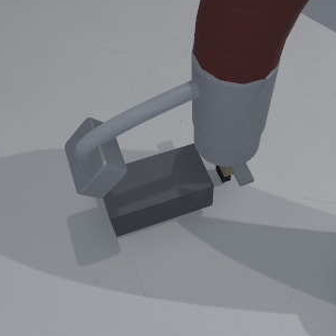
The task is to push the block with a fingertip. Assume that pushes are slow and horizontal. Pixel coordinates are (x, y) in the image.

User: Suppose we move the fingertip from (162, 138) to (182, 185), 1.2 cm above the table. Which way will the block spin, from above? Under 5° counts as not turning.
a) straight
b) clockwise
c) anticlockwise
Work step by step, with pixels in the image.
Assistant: In the image, it goes mostly down.
The center of mass is at (155, 189). Projected to the push's height, it's at (156, 193).
The push's line passes right of the center of mass.
Pushing down, right of the center of mass, turns it clockwise.
Answer: b
